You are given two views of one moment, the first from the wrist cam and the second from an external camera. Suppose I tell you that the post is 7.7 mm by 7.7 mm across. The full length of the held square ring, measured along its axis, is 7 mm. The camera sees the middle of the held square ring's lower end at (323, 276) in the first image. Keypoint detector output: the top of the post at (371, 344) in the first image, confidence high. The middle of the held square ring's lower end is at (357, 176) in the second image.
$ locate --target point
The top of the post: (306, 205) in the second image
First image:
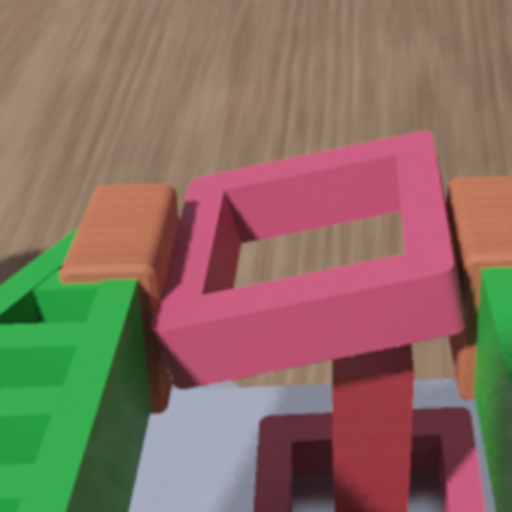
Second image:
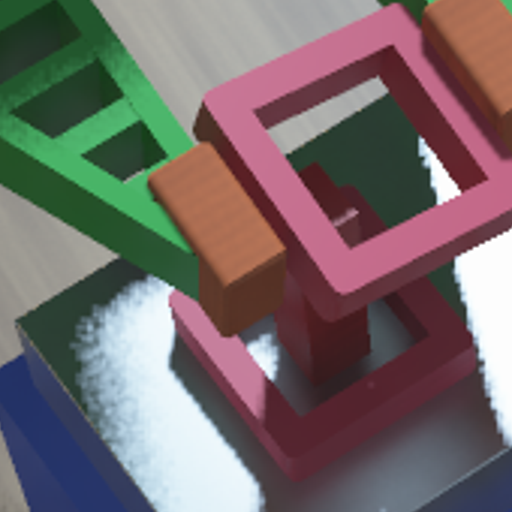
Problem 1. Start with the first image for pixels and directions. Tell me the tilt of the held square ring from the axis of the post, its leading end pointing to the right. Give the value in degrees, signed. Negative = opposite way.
12.6
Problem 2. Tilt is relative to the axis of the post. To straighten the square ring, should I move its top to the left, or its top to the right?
Top to the right
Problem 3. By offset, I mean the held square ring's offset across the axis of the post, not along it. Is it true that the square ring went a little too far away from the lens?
Yes
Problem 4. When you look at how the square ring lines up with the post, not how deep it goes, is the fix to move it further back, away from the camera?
No
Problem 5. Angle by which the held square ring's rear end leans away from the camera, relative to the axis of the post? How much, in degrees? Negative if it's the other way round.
9.0
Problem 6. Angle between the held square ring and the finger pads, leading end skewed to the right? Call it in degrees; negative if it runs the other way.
12.5
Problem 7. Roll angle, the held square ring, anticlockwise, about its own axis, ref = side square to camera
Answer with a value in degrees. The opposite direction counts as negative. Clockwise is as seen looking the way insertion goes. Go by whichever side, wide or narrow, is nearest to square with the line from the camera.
-10.3
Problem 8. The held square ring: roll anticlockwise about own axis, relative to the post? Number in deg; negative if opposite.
0.1
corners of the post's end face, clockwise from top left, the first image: (331, 316), (409, 313), (414, 373), (331, 377)
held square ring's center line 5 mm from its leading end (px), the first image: (310, 233)
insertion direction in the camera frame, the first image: [-0.05, 0.82, 0.57]
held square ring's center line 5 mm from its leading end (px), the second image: (368, 152)
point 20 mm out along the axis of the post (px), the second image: (293, 105)
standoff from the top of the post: 6.0 mm
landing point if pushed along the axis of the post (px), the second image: (359, 205)
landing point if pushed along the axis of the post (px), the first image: (324, 320)
